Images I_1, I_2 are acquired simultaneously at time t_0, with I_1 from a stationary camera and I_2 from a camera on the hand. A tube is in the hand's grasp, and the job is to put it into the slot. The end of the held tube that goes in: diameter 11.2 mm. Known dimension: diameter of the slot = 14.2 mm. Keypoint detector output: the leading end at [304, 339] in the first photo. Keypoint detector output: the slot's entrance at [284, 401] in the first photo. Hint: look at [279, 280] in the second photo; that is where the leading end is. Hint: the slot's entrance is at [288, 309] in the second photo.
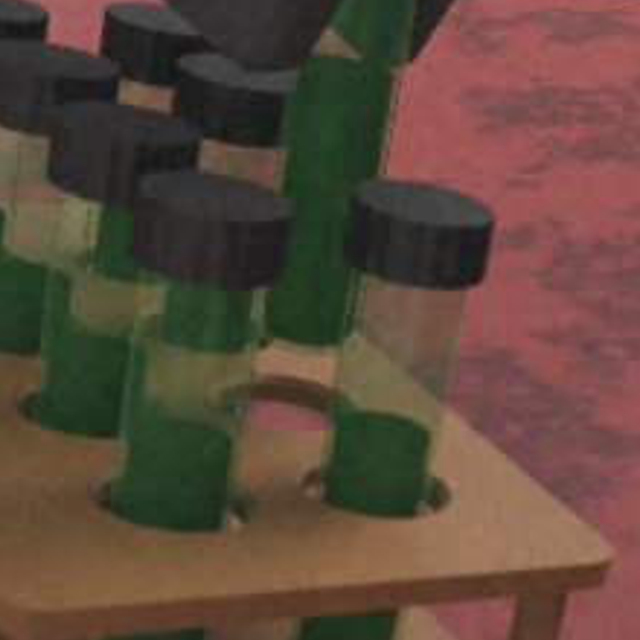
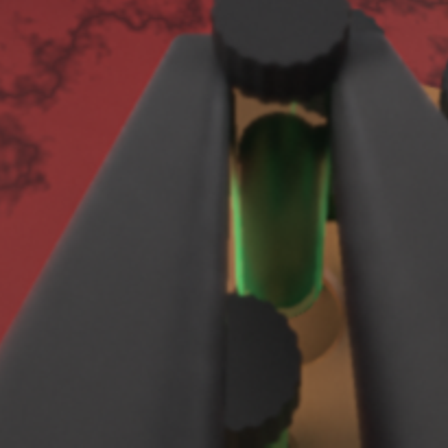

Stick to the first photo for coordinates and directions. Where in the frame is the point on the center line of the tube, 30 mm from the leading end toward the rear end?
[348, 65]
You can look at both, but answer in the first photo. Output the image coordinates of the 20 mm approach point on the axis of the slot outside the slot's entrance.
[312, 225]
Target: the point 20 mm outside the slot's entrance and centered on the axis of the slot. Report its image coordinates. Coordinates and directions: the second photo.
[290, 228]
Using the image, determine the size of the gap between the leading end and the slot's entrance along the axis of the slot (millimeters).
7.1 mm
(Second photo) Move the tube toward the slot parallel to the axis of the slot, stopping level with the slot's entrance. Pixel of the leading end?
[279, 307]
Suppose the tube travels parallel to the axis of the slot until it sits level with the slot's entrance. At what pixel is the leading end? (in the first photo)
[294, 400]
